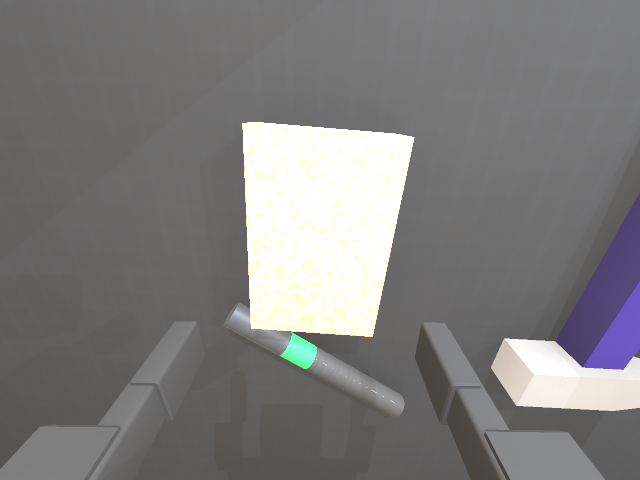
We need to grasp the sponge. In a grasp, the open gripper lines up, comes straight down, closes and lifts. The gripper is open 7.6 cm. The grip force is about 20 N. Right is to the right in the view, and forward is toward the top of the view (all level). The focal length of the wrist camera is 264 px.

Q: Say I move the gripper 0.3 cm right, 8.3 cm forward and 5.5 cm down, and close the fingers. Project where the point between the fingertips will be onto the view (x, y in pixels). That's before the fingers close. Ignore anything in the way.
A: (319, 87)

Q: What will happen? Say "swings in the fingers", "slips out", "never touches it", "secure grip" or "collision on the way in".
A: never touches it

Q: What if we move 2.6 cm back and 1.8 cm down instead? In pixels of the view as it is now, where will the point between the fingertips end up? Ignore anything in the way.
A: (312, 352)

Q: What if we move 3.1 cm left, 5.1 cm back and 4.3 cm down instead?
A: (261, 350)

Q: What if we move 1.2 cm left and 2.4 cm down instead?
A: (285, 298)

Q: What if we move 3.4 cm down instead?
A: (312, 285)

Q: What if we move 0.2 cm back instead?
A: (309, 343)

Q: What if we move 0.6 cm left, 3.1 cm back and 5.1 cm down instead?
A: (304, 313)
